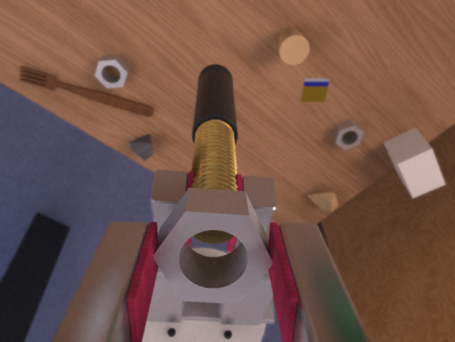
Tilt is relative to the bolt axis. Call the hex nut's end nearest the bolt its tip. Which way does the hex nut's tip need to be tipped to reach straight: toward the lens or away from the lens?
Toward the lens, by 11°.
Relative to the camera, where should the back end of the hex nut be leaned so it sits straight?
Away from the camera
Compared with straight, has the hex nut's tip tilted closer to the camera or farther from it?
Farther from the camera.
